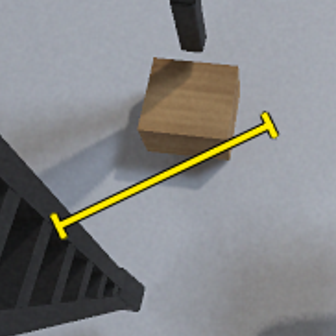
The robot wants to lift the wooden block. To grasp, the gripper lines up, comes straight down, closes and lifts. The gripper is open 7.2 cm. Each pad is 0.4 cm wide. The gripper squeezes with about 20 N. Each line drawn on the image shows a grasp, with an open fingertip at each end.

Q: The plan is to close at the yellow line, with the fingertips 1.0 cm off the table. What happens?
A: A finger catches its edge, and pushes it aside.
